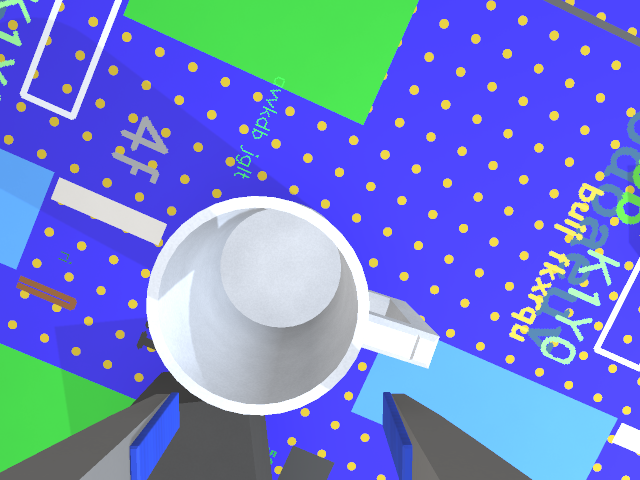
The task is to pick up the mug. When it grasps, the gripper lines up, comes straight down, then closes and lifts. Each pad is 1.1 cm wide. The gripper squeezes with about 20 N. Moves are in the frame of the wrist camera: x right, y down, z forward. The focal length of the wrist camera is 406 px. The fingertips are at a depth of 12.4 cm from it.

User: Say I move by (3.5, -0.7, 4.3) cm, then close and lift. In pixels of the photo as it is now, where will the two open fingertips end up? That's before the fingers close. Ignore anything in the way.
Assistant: (301, 347) and (451, 347)

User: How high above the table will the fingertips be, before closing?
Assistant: 4.6 cm

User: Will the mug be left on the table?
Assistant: Yes.

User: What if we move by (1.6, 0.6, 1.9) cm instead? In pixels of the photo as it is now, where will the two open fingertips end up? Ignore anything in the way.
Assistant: (244, 404) and (420, 404)
